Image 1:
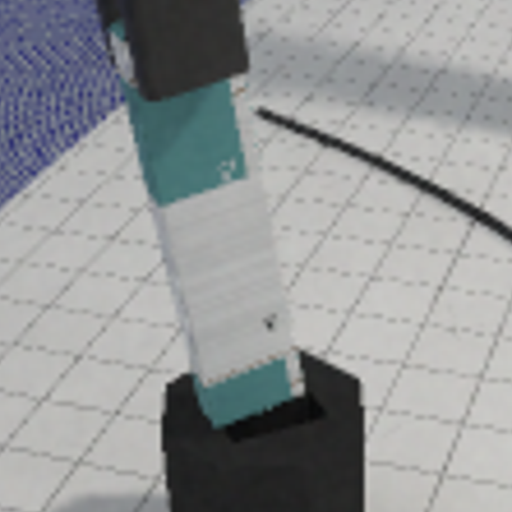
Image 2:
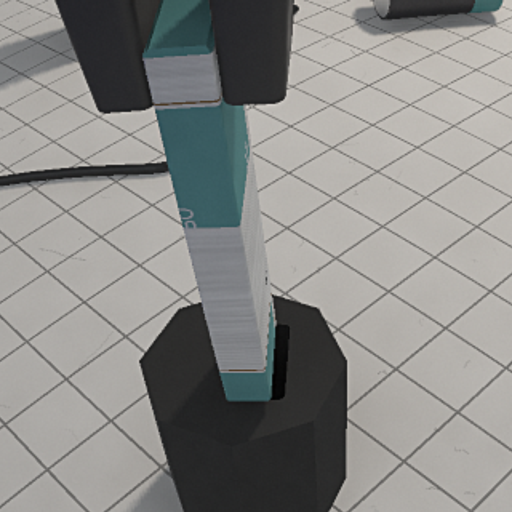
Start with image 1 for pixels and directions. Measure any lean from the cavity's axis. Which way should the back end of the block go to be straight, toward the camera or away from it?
Away from the camera, by 1.6°.
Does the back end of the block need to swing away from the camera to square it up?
Yes
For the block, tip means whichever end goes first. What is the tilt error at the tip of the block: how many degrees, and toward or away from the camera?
1.6° away from the camera
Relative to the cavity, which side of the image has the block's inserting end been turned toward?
Right
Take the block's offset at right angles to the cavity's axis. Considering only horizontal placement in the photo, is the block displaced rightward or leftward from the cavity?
It's displaced leftward.
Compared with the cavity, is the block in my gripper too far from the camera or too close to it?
It's too far from the camera.
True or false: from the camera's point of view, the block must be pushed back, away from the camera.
False
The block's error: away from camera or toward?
Away from the camera.
